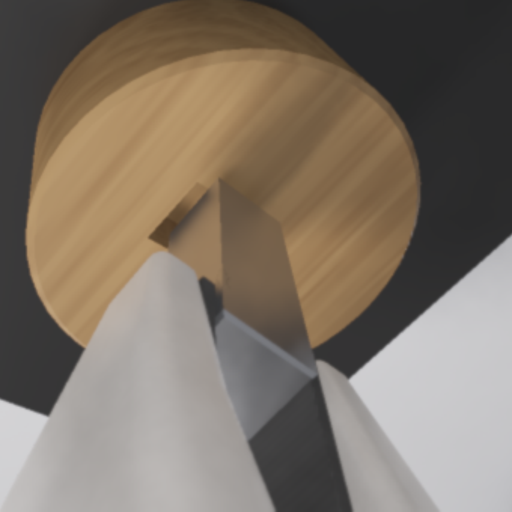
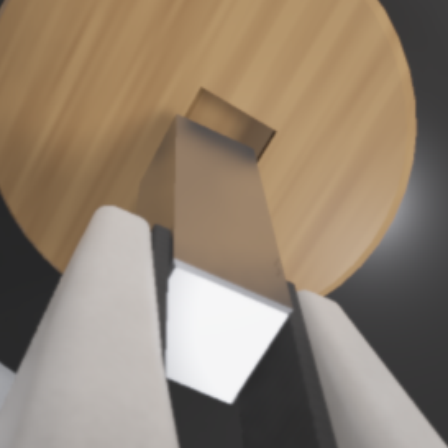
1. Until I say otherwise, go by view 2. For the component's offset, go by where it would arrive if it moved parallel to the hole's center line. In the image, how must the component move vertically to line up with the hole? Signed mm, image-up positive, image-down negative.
+3 mm
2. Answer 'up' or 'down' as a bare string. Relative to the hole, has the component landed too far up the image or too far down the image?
down
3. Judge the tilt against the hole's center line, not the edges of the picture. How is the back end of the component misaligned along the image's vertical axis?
Tilted down
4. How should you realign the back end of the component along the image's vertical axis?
Tilt it up
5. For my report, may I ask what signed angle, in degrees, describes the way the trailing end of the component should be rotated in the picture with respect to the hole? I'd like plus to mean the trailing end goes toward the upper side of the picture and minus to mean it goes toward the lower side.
+8°
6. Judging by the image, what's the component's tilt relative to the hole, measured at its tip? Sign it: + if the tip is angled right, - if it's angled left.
-13°
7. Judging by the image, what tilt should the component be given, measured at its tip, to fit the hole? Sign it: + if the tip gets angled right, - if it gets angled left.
13°
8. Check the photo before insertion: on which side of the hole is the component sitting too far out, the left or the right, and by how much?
The left, 3 mm
